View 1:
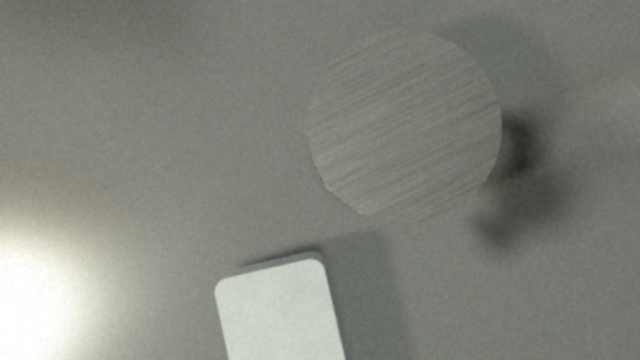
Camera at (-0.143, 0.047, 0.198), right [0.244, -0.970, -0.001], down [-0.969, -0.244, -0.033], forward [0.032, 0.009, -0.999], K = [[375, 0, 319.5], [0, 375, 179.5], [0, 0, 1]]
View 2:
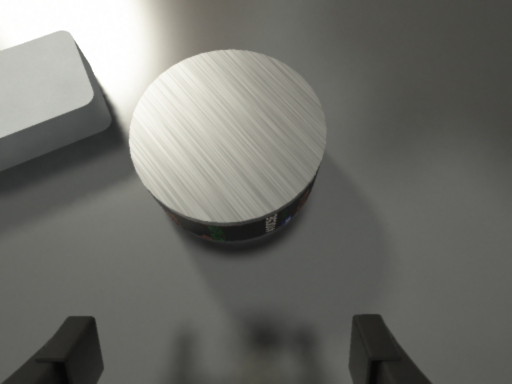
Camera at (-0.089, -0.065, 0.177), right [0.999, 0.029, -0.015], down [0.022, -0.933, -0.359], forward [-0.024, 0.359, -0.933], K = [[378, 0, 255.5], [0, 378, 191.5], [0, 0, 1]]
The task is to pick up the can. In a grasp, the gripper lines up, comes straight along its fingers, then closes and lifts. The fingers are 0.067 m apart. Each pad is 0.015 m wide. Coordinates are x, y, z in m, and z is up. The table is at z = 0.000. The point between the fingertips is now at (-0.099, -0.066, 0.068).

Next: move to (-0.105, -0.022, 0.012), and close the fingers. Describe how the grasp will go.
It slips out as the fingers close.
